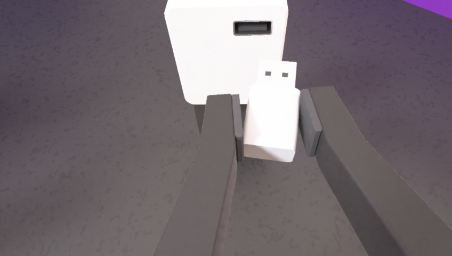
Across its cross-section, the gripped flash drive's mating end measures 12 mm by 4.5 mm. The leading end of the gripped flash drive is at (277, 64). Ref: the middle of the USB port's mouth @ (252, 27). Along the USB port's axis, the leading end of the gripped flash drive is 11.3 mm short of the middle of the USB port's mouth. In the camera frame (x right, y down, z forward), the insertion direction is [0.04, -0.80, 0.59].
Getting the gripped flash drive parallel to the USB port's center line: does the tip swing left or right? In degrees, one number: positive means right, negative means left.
-9.2

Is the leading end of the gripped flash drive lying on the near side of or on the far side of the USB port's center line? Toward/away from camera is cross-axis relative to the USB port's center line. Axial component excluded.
Far side

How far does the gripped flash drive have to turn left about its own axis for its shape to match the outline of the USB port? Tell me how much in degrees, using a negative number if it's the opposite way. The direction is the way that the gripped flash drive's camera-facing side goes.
-0.8

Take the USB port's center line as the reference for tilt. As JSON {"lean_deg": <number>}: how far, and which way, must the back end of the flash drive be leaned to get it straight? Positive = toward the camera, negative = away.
{"lean_deg": 7.9}

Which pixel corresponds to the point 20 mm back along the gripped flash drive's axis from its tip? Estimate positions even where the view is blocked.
(271, 116)

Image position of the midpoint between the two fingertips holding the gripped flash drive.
(268, 105)

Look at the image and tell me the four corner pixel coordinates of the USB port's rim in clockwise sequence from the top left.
(234, 21), (271, 21), (270, 33), (234, 34)

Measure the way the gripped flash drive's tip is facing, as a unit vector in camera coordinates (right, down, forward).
[0.17, -0.88, 0.45]

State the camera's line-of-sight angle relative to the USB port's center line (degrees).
34.2

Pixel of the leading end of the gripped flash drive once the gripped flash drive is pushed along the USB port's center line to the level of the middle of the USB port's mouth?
(275, 43)

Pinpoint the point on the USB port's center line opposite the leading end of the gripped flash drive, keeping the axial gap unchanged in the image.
(253, 49)

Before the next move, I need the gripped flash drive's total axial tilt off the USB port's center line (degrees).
12.1
